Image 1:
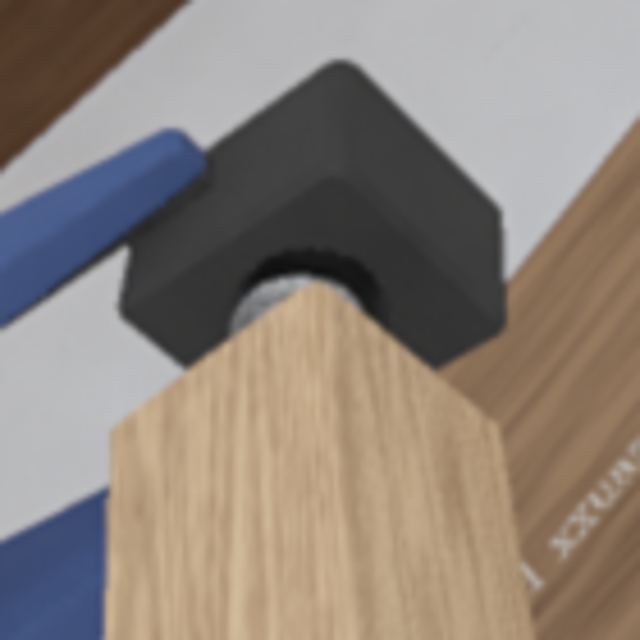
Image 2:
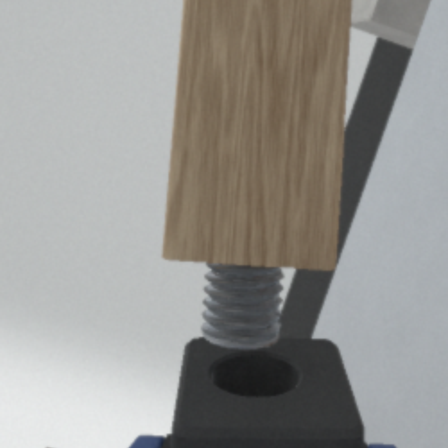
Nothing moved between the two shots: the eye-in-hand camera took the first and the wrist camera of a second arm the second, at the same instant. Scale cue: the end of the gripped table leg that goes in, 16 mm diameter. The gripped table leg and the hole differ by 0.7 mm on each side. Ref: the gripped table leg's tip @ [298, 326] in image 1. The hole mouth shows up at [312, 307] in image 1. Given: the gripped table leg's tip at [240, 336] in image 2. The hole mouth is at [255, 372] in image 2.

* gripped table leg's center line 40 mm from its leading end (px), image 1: [317, 591]
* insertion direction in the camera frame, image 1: [0.06, -0.68, 0.73]
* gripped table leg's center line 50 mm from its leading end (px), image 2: [258, 84]
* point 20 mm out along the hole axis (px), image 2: [258, 274]
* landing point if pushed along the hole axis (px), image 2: [239, 369]
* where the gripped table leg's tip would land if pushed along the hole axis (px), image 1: [301, 287]
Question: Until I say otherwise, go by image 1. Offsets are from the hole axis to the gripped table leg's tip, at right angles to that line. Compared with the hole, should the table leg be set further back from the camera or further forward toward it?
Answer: Further back
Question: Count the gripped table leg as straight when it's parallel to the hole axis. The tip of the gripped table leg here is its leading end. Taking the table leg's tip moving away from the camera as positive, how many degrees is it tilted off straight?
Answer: 2°
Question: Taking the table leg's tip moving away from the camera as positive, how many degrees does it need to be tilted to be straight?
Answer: -2°
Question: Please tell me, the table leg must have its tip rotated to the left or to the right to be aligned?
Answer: To the right.
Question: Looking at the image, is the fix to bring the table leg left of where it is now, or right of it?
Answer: The fix is to bring it right.
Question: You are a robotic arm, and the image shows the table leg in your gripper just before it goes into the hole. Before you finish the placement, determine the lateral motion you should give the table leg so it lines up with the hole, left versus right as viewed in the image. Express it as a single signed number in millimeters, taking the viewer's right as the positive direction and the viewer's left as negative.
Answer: +1 mm
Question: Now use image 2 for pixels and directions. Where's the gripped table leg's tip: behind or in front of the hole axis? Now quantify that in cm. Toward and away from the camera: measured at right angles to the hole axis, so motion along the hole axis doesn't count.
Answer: behind, 0.1 cm
